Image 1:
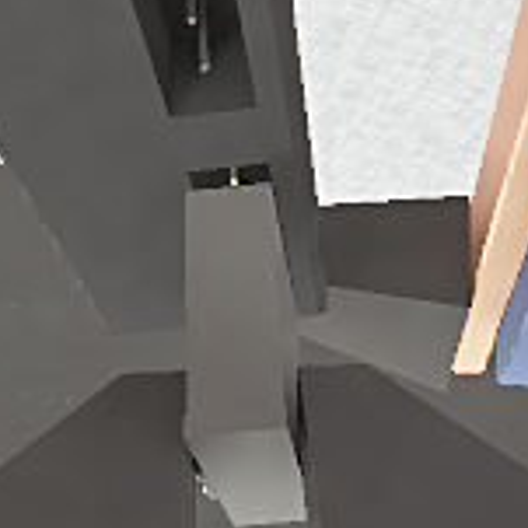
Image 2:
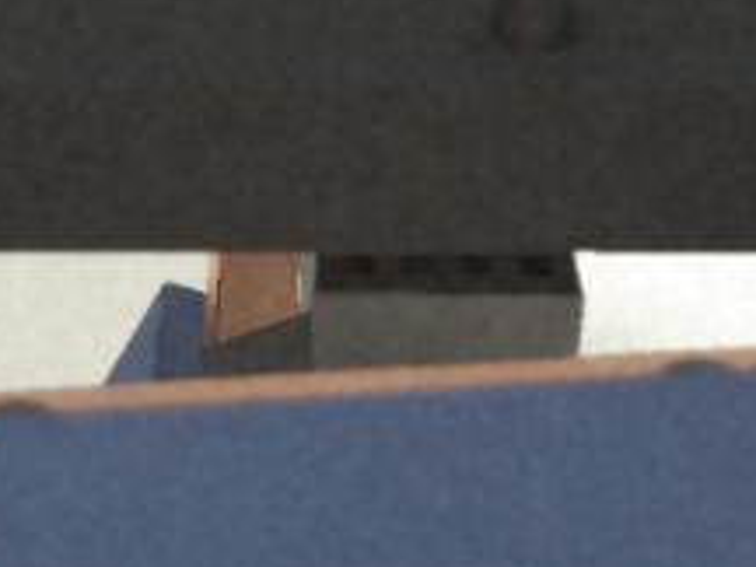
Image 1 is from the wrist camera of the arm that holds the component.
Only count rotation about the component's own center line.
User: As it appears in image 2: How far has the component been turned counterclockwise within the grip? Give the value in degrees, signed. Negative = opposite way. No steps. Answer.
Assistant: -7
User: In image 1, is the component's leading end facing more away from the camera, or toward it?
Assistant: Away
